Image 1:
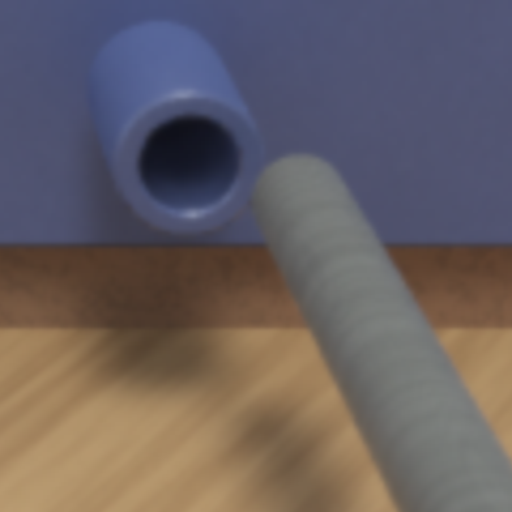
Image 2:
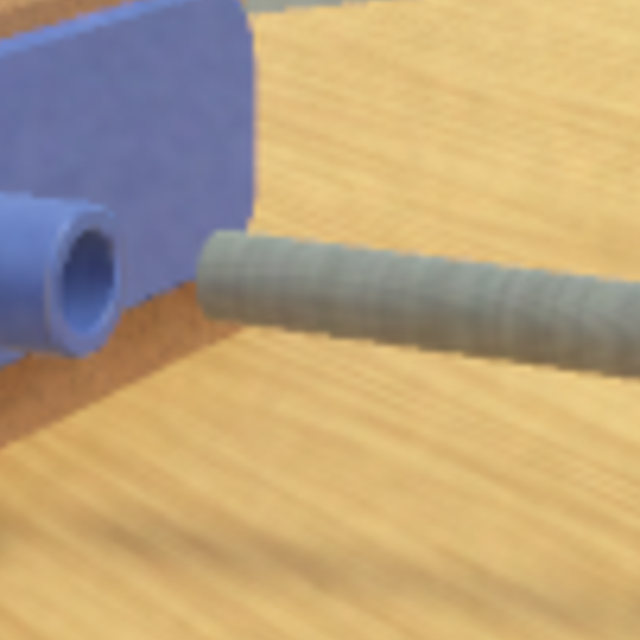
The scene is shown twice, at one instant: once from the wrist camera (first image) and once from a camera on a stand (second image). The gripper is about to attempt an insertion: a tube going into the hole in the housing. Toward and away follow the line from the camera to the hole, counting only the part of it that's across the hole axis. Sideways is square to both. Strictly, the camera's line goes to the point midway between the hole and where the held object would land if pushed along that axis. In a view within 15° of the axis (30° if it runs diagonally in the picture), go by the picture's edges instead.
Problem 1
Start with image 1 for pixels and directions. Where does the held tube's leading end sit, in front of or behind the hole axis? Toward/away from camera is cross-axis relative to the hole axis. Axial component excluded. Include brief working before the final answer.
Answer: Image 1: leading end at (298, 199), hole at (189, 165)
Image 2: leading end at (218, 275), hole at (90, 282)
Let g be the gap along the axis, d the offset away from image 1's camera, and s the offset to the right in image 1
s ≈ 6.2 mm
In image 1 it looks 5.4 mm out along the axis: 0.33 g + 0.94 d - 0.04 s = 5.4
In image 2 it looks 9.6 mm out along the axis: 0.85 g + 0.36 d + 0.38 s = 9.6
Solving: g = 7.0 mm, d = 3.5 mm
So: behind

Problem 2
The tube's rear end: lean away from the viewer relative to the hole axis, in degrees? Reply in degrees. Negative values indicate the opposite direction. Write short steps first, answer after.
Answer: Leading end at (298, 199)
30 mm back along its center line: (385, 359)
If it were straight, that would be at (381, 353)
The difference has a component of 6.5 px away from the viewer
At about 14.87 px/mm, that's 6.5 / 14.87 = 0.4 mm
Its rear end leans asin(0.4 / 30) = 1° that way, so its leading end points toward the viewer
So: 1

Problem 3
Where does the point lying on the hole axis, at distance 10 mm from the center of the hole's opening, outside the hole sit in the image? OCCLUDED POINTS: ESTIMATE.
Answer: (208, 208)

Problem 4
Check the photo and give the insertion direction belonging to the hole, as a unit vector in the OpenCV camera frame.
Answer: [0.00, -0.25, 0.97]

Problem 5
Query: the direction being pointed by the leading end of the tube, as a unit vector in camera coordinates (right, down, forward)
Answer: [-0.01, -0.26, 0.97]

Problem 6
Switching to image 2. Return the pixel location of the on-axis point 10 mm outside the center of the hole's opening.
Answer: (205, 296)

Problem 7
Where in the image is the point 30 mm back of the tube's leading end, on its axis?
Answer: (582, 324)

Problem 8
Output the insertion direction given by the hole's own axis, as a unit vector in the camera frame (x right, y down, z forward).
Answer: [-0.89, -0.07, 0.45]

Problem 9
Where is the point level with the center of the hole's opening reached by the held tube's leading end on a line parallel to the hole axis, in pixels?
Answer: (140, 265)

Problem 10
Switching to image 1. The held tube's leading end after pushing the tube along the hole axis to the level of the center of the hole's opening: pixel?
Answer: (282, 170)
